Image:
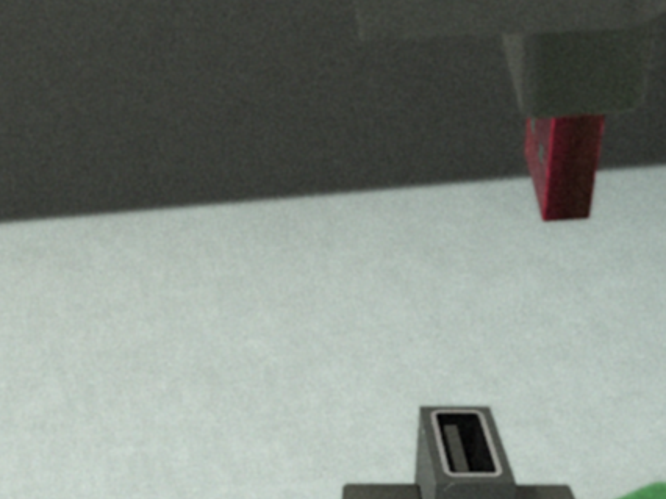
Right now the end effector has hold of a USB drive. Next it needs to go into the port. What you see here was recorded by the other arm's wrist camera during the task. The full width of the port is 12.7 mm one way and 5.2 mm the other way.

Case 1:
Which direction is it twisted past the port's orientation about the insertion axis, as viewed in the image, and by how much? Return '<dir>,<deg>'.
clockwise,3

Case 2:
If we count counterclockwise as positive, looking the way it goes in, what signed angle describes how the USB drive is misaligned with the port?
-3°

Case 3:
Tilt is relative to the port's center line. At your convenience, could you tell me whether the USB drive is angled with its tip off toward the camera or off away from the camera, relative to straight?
Away

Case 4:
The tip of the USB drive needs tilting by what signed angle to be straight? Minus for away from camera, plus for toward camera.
+19°

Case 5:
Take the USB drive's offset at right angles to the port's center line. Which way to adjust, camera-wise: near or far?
Near.

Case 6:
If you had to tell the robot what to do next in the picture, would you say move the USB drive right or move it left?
I'd say move it left.

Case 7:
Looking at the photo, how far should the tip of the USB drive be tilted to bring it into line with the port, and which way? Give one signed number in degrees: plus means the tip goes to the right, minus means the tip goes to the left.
-2°

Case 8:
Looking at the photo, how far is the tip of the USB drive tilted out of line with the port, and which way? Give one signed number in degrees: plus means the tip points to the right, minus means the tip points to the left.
2°
